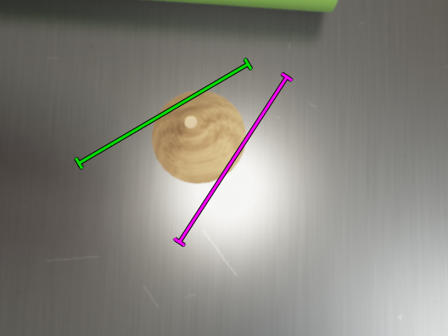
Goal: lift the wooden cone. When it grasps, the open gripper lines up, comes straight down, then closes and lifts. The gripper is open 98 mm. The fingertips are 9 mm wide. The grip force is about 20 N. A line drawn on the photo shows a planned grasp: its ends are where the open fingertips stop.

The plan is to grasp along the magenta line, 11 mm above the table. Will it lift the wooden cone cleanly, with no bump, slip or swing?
No
